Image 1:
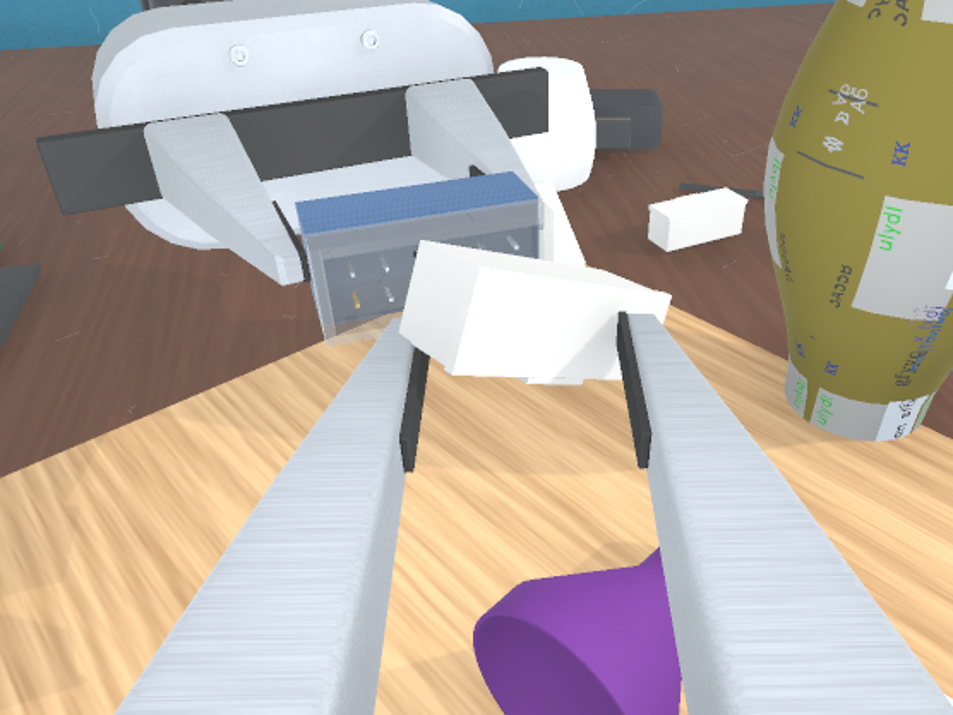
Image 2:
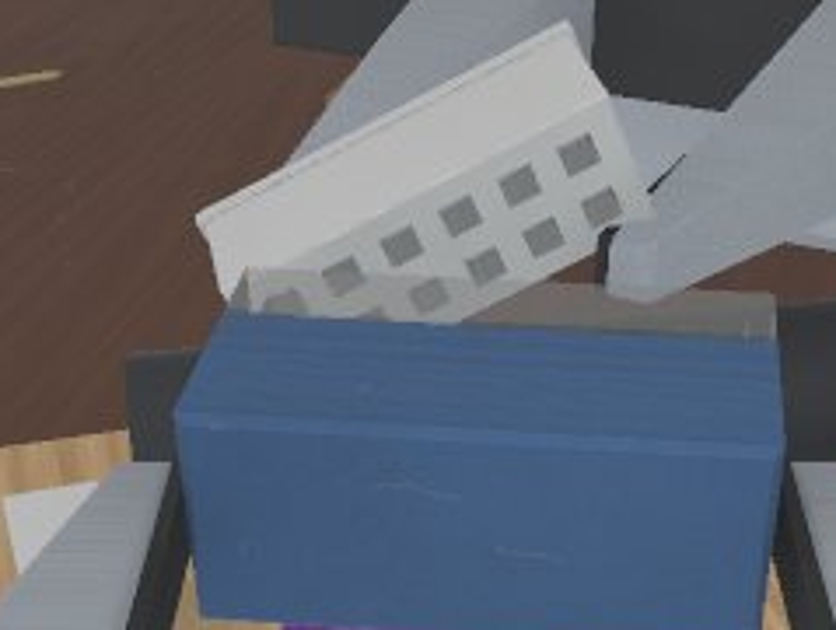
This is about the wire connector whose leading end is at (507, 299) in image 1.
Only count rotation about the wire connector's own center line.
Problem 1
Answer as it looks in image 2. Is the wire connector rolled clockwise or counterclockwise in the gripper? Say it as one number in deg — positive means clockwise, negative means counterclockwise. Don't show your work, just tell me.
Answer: -21

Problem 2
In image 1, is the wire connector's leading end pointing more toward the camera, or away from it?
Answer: Away
